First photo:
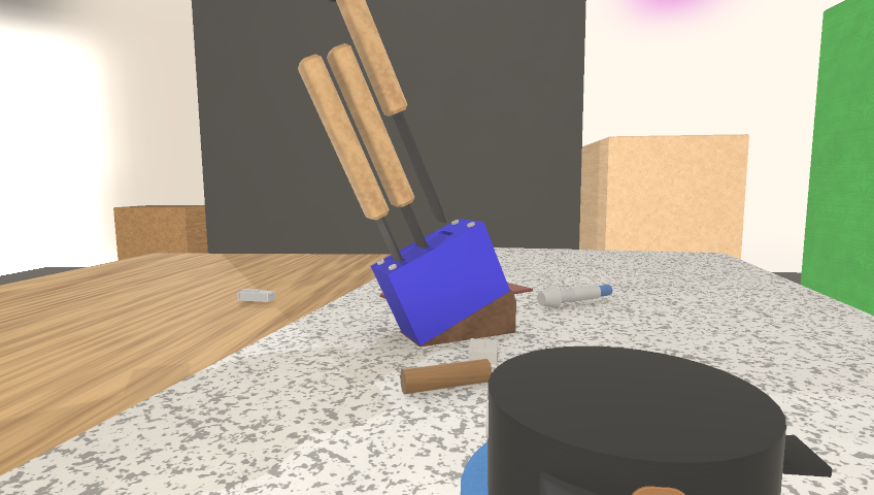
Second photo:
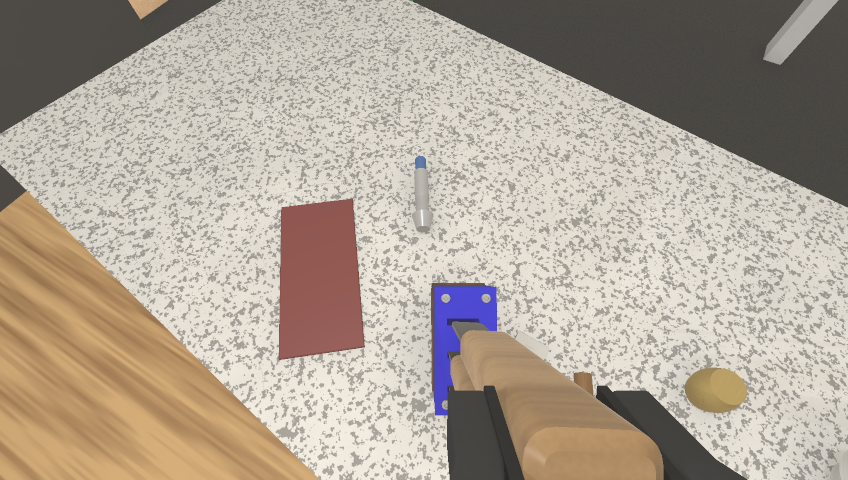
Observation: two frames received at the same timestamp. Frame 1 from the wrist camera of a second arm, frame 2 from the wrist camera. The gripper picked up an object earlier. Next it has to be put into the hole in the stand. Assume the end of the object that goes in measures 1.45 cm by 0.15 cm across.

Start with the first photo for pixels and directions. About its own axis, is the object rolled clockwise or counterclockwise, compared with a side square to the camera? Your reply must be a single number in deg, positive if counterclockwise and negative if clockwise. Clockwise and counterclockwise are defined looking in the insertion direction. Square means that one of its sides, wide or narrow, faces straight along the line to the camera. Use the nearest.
19
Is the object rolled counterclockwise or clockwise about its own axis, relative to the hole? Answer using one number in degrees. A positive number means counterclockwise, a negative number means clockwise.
-3
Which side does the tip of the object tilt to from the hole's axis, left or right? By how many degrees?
0°
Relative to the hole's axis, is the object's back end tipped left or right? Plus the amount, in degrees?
0°
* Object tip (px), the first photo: (442, 221)
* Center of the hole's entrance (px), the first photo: (445, 233)
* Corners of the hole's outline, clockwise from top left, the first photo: (437, 233), (442, 230), (454, 233), (449, 235)
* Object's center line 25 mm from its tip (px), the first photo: (425, 182)
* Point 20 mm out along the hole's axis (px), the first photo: (432, 202)
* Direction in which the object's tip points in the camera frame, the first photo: [0.37, 0.88, 0.28]
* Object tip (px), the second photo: (465, 322)
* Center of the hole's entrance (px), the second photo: (463, 321)
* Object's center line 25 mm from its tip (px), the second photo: (471, 329)
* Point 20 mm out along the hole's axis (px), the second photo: (467, 327)
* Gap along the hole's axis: 7.2 mm
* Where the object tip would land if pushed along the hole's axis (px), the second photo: (463, 321)
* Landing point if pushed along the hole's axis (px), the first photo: (446, 232)
